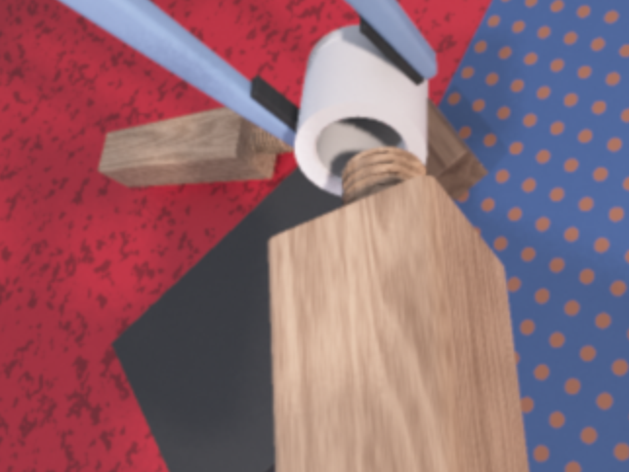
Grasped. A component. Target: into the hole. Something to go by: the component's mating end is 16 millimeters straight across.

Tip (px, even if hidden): (384, 175)
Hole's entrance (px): (361, 153)
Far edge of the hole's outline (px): (359, 184)
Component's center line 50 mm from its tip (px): (403, 418)
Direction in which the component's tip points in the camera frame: [-0.10, -0.77, 0.63]
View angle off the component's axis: 47°
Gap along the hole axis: 6 mm
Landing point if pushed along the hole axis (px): (385, 151)
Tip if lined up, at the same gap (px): (359, 176)

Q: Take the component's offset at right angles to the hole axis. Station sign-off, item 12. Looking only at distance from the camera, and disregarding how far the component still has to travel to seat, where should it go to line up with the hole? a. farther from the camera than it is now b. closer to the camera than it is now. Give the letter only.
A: a

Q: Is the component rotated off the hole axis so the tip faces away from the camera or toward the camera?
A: Toward

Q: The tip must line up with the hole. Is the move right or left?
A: Left

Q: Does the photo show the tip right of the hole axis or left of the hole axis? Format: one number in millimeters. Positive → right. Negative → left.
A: 5

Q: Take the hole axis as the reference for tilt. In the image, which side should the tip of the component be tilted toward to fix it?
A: Right

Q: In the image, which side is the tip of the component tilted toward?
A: Left
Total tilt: 6°
